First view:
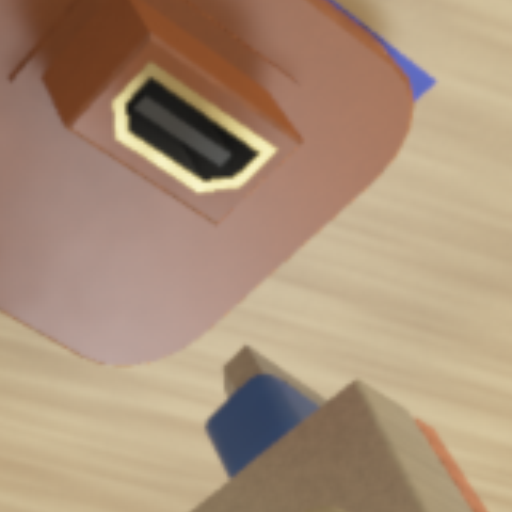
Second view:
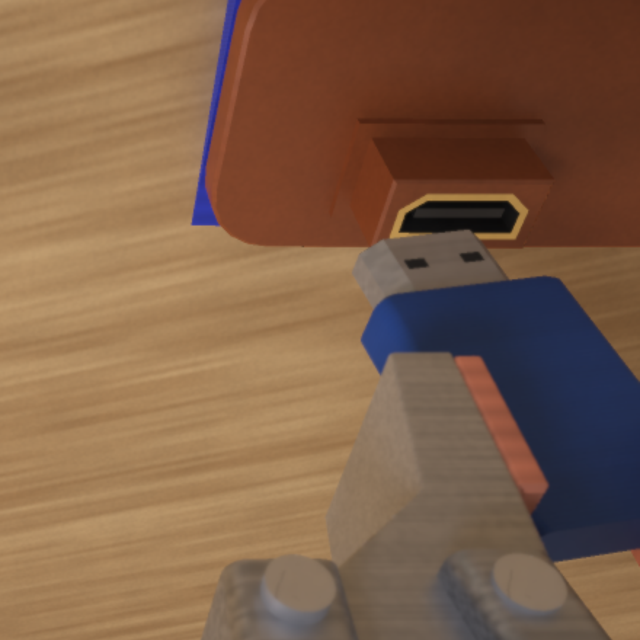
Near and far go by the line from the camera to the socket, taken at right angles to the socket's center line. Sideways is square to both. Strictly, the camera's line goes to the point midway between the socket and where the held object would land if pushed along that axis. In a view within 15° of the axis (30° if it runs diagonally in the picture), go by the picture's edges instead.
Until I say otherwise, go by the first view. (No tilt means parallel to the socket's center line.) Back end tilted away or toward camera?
toward
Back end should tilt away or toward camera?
away
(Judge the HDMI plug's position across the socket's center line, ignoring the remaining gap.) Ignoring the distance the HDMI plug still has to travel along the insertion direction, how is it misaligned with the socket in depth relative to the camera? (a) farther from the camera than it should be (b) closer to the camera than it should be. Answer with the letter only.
a
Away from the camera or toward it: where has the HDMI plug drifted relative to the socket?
Away from it
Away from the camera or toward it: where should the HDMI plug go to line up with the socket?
Toward it
